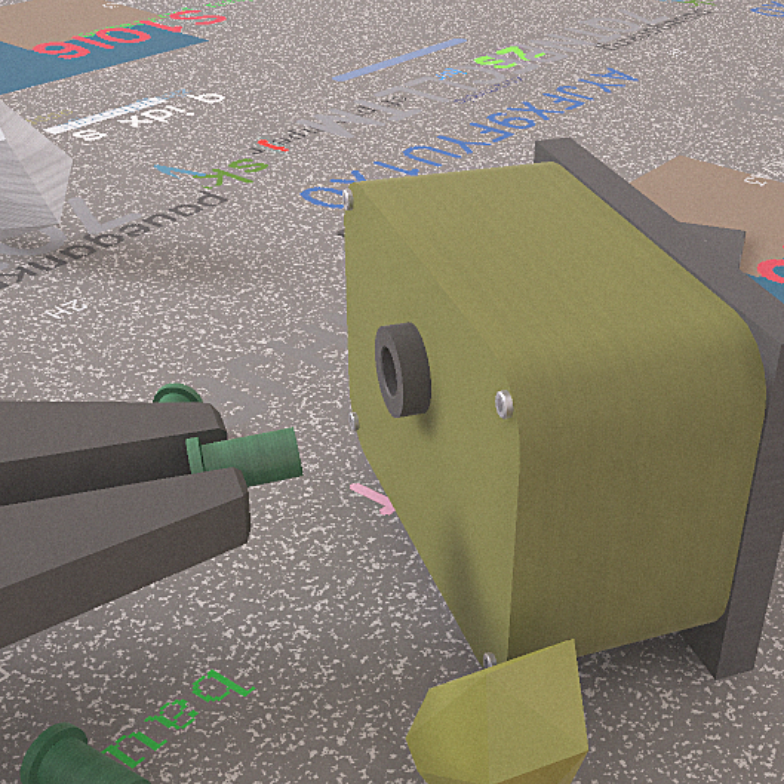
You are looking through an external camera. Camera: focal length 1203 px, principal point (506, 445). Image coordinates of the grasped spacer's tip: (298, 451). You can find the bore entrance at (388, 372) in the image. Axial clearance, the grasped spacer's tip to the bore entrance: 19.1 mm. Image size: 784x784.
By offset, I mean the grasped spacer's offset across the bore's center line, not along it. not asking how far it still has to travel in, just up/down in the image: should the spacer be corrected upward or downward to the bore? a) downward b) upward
b
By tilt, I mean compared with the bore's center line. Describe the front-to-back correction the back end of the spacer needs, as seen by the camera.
Leaning toward the camera
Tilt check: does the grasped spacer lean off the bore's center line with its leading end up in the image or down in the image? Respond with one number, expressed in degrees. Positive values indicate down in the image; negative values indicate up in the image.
-2
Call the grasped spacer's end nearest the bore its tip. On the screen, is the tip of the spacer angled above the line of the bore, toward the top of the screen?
Yes
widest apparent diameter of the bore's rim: 50 px
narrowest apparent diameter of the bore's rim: 13 px
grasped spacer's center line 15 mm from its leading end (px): (211, 469)
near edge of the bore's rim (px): (395, 370)
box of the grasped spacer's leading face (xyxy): [293, 426, 303, 475]
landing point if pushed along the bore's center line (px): (402, 432)
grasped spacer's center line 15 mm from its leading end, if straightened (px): (211, 467)
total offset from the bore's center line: 11 mm
